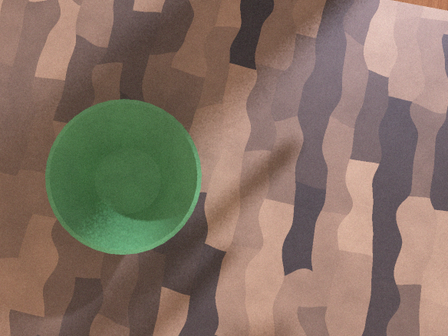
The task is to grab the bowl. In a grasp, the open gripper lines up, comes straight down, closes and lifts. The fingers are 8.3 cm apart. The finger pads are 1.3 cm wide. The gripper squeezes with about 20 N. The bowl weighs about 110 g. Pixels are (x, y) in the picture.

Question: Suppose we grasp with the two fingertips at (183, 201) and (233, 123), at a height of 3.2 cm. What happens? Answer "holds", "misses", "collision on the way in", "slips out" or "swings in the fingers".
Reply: collision on the way in
